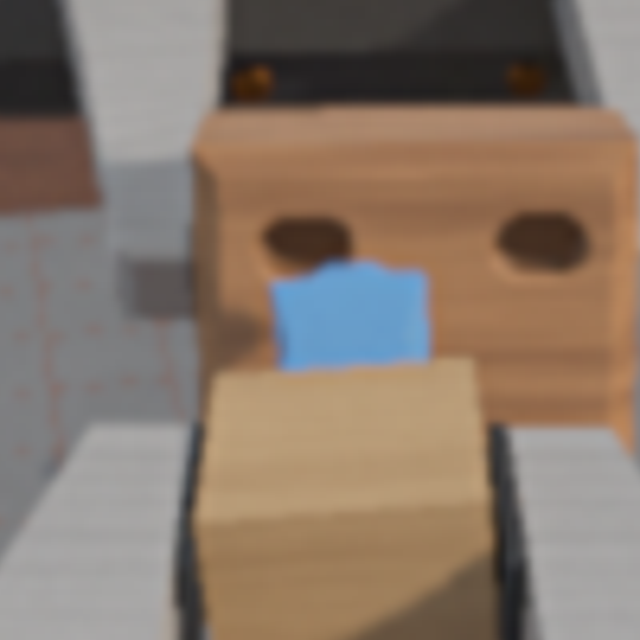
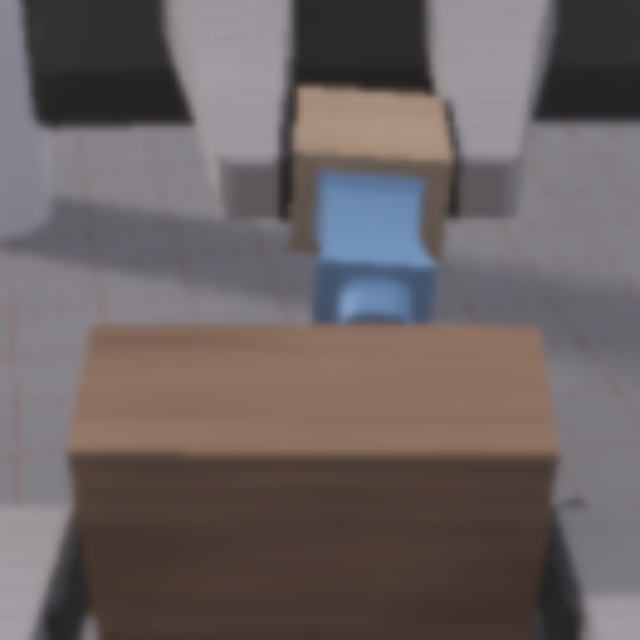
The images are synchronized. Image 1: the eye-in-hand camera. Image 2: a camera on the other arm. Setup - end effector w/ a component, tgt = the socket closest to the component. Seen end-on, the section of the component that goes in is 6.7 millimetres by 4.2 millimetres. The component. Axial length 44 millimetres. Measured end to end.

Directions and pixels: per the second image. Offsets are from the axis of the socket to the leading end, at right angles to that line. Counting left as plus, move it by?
-3.8 mm
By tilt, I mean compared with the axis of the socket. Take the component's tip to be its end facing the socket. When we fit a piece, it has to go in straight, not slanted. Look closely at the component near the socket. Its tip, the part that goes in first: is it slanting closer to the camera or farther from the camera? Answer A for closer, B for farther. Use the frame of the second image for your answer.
A
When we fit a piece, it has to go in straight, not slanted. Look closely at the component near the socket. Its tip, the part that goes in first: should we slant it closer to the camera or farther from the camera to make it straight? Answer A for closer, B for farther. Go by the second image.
B
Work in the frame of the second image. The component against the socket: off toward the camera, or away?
away
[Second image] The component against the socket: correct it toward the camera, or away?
toward the camera
